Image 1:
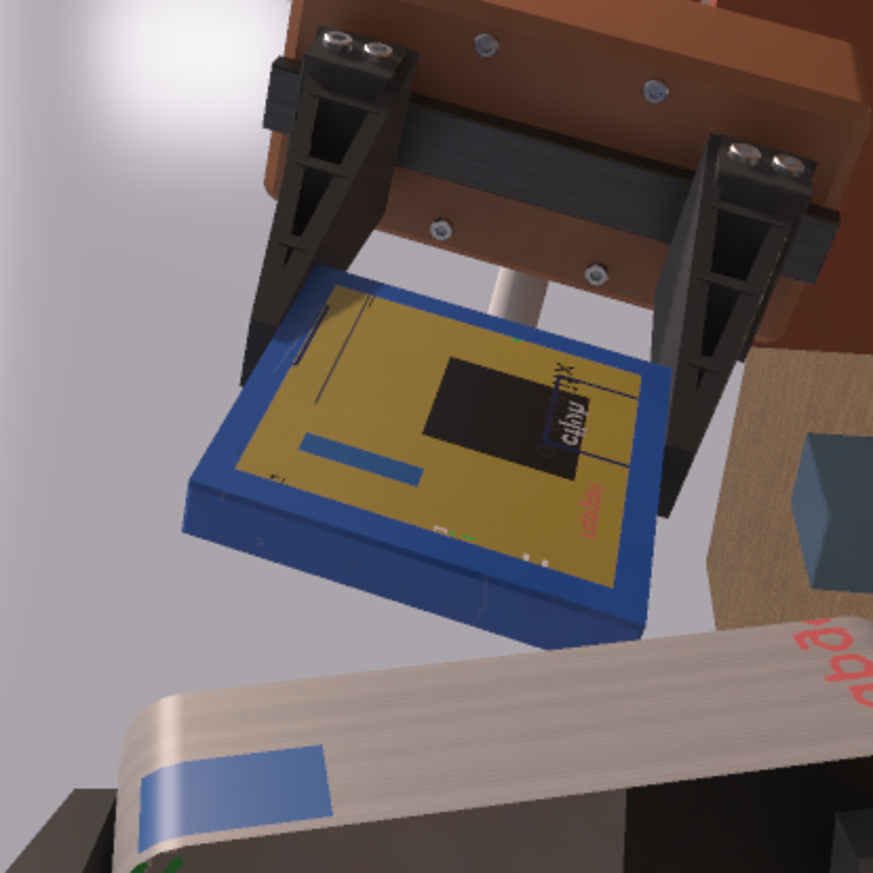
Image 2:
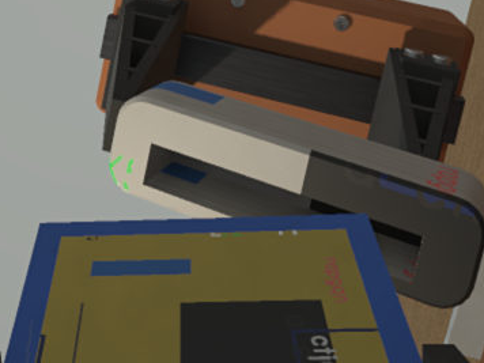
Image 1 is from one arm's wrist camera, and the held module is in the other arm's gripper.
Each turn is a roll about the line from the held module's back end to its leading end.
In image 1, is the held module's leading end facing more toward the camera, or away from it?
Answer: toward
